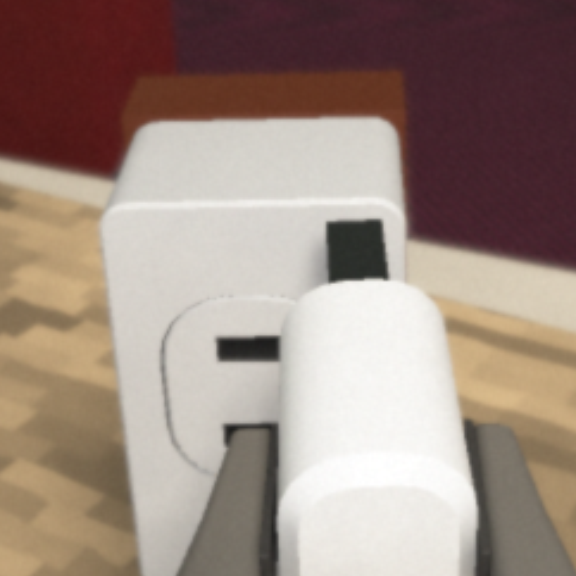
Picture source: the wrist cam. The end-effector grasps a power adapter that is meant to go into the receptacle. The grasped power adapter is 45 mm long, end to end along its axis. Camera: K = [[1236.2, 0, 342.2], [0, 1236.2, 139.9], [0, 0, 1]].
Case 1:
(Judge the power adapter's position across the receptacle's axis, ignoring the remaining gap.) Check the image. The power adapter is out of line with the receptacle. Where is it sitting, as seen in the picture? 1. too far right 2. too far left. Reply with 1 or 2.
1

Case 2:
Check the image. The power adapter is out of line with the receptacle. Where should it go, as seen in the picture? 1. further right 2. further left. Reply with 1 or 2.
2

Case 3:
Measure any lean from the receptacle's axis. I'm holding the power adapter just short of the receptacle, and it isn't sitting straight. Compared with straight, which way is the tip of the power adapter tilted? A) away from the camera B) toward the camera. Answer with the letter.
B

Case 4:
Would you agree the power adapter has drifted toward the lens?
Yes

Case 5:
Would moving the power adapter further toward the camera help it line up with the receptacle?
No

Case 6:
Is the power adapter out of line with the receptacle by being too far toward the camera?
Yes

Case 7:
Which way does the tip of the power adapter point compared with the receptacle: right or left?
Left

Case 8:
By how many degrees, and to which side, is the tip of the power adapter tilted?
2.8° to the left
